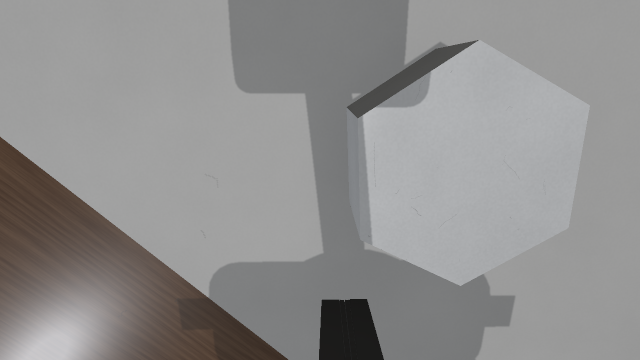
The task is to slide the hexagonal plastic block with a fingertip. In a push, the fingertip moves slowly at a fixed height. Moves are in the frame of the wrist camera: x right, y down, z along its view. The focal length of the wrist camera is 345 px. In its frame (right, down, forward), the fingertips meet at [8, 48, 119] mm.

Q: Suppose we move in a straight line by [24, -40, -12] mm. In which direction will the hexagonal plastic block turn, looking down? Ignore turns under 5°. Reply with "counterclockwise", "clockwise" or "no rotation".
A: no rotation

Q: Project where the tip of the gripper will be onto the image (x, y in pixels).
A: [422, 207]

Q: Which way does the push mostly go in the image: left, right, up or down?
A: up

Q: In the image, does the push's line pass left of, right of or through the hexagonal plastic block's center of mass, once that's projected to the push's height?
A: Through it

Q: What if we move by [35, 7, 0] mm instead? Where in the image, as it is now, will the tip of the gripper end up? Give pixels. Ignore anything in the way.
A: [443, 340]

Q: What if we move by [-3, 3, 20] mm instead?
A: [334, 307]
